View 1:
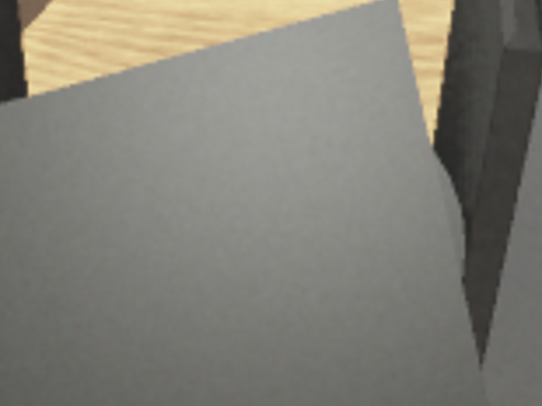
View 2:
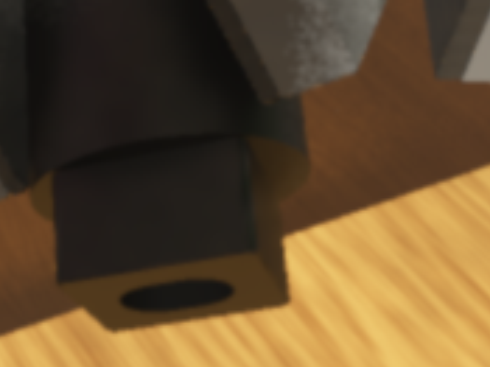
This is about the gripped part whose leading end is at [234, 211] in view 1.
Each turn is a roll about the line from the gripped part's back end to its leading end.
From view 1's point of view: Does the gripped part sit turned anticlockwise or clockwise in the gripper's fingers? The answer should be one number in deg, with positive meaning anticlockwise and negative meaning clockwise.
17
